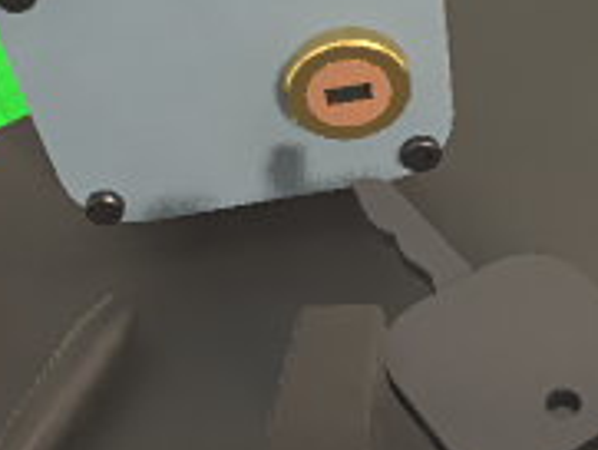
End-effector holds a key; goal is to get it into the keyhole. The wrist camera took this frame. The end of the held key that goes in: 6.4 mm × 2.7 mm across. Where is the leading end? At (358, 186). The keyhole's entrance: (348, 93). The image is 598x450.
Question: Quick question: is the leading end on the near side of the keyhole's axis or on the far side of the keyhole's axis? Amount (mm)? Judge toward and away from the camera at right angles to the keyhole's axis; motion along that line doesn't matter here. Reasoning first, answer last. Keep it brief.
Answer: Leading end at (358, 186), keyhole at (348, 93)
Gap along the axis ≈ 19.1 mm
Pushed straight in, it lands at (349, 97)
Its miss has a component of 3.1 px to the far side
Scale that way ≈ 5.33 px/mm
Offset = 3.1 / 5.33 = 0.6 mm
Final answer: far side, 0.6 mm
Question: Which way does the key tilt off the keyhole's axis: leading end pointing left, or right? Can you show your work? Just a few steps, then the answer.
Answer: Leading end at (358, 186)
30 mm back along its center line: (486, 328)
If it were straight, that would be at (378, 367)
The difference has a component of 112.9 px right
At about 8.66 px/mm, that's 112.9 / 8.66 = 13.0 mm
Its back end leans asin(13.0 / 30) = 26° that way, so its leading end points left
Final answer: left
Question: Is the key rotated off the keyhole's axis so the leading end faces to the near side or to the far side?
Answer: far side
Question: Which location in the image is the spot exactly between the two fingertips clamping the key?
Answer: (520, 331)
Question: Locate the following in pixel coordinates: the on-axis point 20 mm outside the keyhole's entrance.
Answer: (358, 187)
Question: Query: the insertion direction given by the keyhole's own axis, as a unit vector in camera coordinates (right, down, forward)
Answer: [-0.17, -0.81, 0.56]
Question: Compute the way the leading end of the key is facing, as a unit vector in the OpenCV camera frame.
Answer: [-0.59, -0.66, 0.47]
